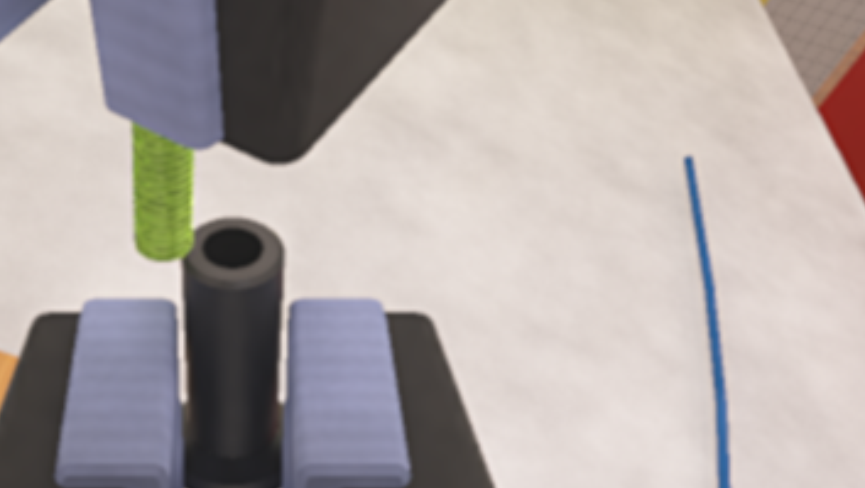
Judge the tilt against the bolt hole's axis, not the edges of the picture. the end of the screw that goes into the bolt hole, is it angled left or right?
left
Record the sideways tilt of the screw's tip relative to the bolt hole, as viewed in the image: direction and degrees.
Left, 2.3°
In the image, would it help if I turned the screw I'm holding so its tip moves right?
Yes
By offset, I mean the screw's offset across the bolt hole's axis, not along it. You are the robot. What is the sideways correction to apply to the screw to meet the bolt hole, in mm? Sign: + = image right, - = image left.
+4.7 mm
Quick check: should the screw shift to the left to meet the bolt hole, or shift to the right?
It should shift to the right.
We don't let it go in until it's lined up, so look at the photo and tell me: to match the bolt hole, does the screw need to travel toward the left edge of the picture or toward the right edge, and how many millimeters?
Toward the right edge, 4.7 mm
